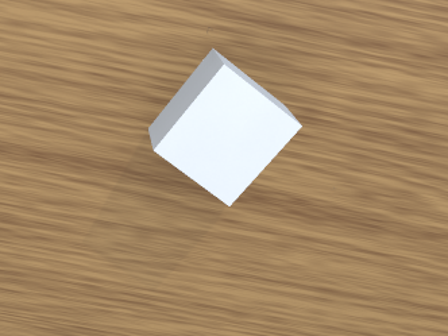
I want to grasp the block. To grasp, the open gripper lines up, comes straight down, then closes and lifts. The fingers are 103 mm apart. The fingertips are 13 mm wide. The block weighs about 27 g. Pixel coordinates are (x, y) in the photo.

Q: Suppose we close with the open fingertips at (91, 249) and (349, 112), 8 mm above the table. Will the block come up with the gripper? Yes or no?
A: No
